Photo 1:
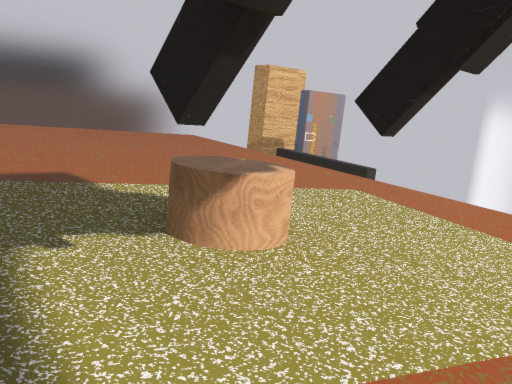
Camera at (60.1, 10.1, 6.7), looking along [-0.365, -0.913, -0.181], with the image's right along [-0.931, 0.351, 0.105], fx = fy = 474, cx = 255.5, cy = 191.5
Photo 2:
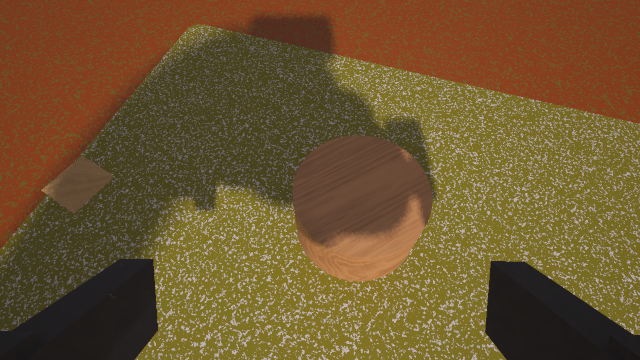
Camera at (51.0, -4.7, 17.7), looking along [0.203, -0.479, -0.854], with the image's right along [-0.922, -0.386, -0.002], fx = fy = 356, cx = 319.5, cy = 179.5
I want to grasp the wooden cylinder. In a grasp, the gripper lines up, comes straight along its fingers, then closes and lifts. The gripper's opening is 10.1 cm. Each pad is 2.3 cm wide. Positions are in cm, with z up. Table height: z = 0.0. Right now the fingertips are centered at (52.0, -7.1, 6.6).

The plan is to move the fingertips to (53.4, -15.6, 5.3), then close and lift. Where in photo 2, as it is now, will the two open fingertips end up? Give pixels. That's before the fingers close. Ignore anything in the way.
(252, 115) and (473, 116)

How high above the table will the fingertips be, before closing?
5.3 cm

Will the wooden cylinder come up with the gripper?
No.

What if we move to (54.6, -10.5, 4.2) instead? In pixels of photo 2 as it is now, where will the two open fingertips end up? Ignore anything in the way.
(175, 209) and (414, 210)

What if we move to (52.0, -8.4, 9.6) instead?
(140, 218) and (542, 220)

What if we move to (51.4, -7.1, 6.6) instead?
(171, 301) and (505, 303)

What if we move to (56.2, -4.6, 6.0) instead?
(0, 324) and (328, 326)

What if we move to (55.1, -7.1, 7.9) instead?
(51, 242) and (396, 244)

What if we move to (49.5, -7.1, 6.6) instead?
(225, 327) and (572, 329)

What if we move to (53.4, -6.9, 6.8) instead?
(110, 282) and (441, 284)

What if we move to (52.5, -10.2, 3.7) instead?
(217, 236) and (458, 238)
